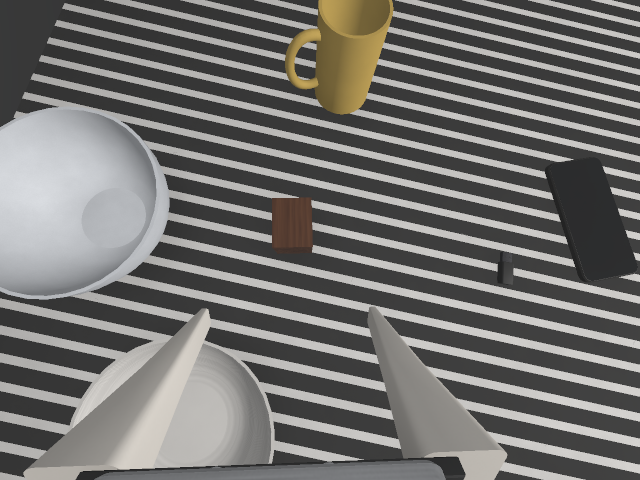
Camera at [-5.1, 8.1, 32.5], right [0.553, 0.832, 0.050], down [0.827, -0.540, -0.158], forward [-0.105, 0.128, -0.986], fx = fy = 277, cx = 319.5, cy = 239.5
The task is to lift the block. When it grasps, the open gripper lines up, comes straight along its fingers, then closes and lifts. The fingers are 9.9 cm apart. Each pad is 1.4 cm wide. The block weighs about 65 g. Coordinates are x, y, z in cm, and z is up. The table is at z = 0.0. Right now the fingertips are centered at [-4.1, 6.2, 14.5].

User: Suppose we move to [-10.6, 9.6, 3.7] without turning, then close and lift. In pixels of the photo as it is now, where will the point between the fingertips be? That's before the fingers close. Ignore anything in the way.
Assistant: [290, 232]

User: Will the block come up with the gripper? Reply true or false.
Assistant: true

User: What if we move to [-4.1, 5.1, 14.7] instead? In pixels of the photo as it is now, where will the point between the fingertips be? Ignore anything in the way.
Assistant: [275, 325]

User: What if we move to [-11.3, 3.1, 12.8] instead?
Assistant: [199, 249]

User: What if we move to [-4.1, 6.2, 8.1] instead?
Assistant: [294, 306]

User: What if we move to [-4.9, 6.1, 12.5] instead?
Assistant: [284, 302]

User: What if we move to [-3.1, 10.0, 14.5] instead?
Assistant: [348, 294]

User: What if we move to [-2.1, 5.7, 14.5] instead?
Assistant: [301, 347]

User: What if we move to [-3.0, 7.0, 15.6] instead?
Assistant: [311, 324]

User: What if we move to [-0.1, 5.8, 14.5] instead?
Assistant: [320, 375]
